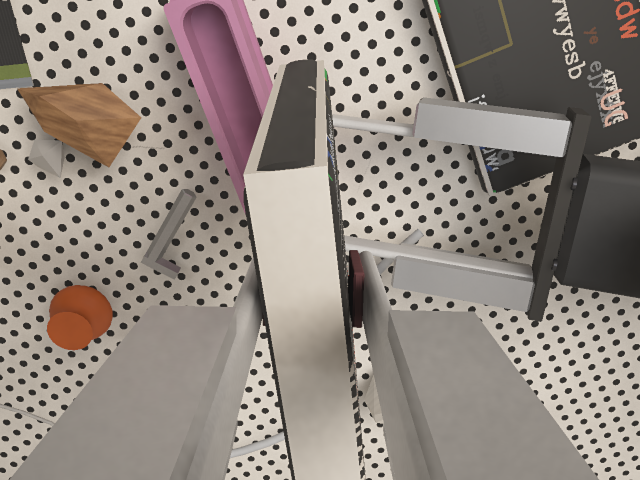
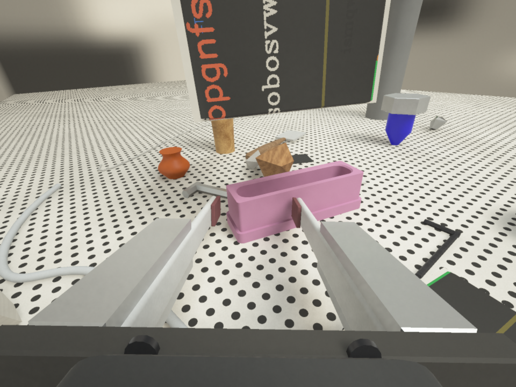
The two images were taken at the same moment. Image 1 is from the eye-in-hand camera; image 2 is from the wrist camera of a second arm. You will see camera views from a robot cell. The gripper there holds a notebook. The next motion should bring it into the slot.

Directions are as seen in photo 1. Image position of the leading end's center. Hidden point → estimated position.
[316, 185]
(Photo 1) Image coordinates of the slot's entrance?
[237, 112]
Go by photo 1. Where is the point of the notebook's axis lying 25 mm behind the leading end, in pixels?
[315, 212]
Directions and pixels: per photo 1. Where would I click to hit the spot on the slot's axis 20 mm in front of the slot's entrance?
[233, 123]
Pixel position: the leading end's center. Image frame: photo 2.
[286, 109]
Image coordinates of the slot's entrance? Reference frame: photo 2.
[297, 178]
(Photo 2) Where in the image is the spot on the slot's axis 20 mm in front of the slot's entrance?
[298, 151]
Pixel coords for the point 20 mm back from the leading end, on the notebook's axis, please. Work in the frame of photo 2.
[285, 62]
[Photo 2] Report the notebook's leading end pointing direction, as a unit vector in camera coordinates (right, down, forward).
[0.07, 0.88, 0.46]
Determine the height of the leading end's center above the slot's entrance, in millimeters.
53
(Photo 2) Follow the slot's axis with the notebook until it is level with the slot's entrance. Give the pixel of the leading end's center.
[284, 203]
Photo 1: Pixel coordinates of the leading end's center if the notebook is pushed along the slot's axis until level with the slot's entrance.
[312, 145]
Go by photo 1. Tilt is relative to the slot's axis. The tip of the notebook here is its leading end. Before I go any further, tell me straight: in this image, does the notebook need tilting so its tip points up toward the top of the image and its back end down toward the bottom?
No
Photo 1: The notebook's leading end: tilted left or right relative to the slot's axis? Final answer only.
right
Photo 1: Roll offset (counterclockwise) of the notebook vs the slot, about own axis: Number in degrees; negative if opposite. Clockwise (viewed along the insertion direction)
-12
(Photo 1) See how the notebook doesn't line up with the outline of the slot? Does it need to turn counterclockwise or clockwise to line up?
counterclockwise
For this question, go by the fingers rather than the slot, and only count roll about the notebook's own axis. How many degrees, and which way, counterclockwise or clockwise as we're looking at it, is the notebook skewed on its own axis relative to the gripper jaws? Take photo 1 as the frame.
7 degrees counterclockwise
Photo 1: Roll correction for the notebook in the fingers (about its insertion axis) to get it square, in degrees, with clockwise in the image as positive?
7°
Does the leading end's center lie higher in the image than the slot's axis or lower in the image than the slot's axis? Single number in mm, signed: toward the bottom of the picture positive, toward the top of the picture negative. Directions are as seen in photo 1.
15
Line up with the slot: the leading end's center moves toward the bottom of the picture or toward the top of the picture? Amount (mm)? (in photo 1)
15 mm up
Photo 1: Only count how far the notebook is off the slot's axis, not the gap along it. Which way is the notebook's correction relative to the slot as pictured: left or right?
Left
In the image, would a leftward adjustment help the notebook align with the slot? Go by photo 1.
Yes
